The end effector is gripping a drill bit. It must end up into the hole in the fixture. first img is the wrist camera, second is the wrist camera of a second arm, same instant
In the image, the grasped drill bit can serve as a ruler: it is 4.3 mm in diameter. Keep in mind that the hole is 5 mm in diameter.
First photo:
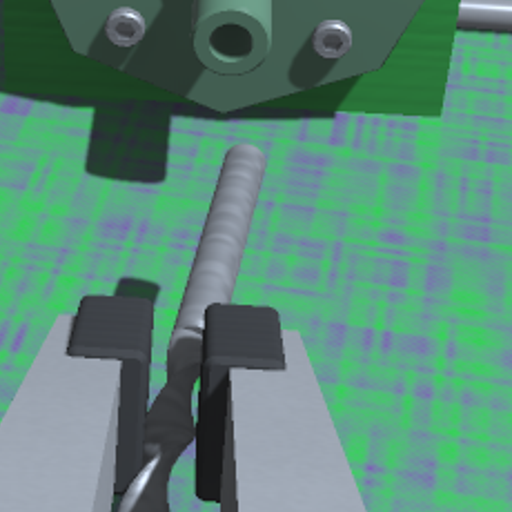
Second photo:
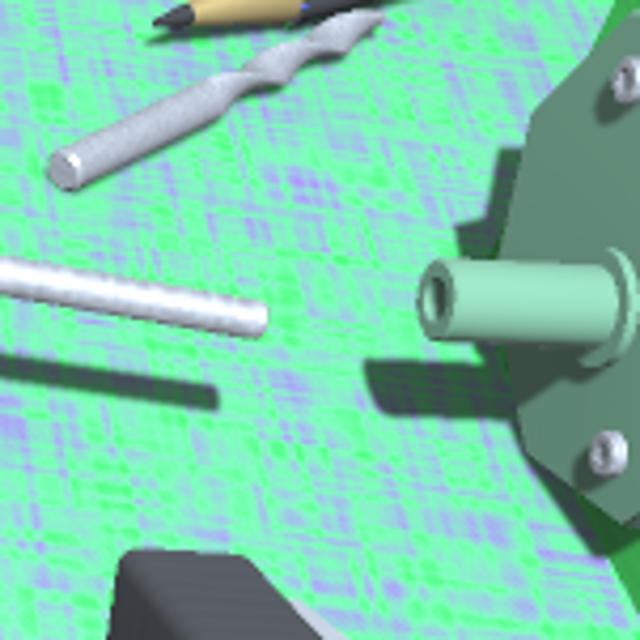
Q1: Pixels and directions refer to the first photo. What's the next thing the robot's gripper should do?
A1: Tilt the drill bit's back end 7.7° right and 3.2° away from the camera, pivoting on its leading end. Shift the drill bit 1.9 mm left and 2.5 mm toward the camera. Then guide it straight in.
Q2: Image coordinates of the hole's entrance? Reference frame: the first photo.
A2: [230, 43]
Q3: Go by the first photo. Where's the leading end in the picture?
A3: [245, 159]
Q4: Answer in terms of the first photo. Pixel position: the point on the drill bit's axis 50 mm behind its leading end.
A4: [153, 489]
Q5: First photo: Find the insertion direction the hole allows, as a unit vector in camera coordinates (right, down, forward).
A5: [0.05, -0.61, 0.79]
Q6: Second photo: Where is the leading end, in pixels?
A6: [262, 321]
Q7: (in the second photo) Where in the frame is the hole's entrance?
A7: [435, 299]
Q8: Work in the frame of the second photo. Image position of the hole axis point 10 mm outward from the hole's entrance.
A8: [347, 295]
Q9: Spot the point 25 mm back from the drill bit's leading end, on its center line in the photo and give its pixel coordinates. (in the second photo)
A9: [36, 281]
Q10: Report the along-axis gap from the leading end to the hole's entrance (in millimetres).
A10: 19.4 mm
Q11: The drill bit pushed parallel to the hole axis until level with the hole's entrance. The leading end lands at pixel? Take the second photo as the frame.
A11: [433, 328]
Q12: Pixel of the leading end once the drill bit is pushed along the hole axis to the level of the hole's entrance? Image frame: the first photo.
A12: [247, 62]
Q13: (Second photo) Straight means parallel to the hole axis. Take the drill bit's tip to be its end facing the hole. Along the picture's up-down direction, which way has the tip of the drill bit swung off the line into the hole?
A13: Downward
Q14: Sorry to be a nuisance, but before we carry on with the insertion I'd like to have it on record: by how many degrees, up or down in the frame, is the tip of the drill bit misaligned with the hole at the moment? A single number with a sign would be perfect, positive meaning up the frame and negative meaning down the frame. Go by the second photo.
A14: -7.2°
